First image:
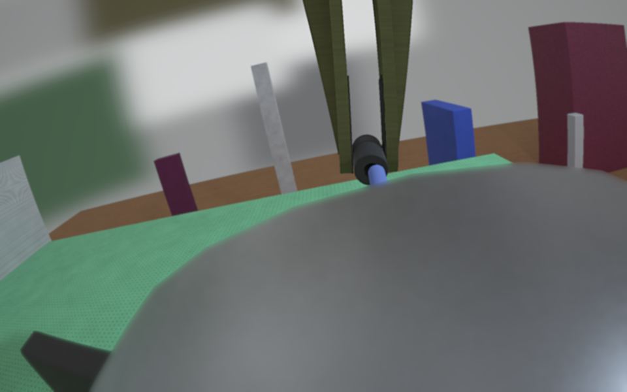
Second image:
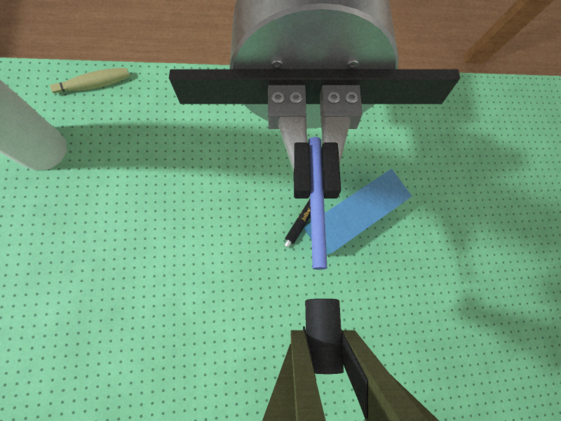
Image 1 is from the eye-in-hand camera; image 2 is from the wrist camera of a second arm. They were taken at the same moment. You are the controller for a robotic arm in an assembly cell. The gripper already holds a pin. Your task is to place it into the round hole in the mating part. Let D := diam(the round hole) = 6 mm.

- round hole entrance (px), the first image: [371, 170]
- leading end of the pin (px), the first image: [376, 172]
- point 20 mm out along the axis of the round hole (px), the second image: [320, 249]
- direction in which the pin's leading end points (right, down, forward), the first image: [0.07, -0.46, 0.89]
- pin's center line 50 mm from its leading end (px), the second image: [315, 155]
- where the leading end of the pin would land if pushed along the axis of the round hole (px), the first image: [373, 160]
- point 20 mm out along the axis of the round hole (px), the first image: [376, 194]
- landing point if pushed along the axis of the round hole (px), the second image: [321, 298]

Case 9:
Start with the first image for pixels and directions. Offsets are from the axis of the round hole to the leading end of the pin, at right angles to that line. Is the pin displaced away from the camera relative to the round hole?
No
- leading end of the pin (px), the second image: [319, 268]

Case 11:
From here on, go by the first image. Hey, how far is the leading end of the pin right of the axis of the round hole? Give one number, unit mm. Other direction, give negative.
2

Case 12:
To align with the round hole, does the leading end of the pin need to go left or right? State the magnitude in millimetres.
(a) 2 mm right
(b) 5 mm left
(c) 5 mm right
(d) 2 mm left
d
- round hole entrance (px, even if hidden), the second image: [322, 299]
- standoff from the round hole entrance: 12 mm
